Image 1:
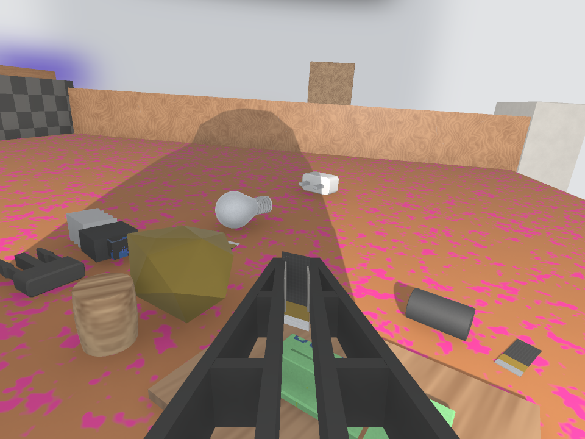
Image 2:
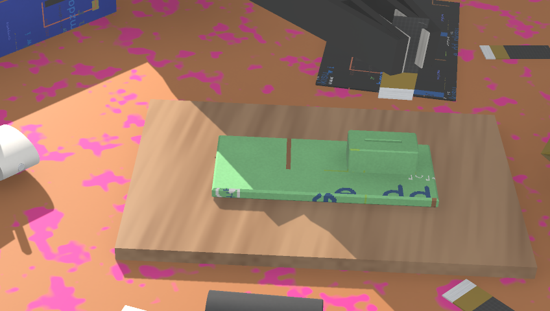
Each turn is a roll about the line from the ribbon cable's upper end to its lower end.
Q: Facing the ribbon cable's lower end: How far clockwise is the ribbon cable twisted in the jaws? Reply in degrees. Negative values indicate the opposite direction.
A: -29
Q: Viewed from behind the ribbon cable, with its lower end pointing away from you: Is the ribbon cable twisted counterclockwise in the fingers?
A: no
